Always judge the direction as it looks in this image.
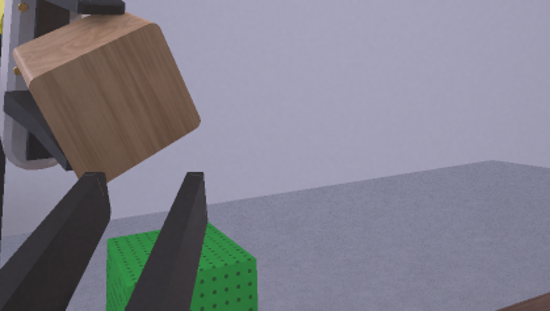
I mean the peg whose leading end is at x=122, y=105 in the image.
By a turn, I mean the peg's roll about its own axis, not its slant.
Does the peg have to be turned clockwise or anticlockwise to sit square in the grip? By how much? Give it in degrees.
28° clockwise

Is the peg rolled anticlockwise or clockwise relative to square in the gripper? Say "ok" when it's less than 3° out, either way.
Anticlockwise
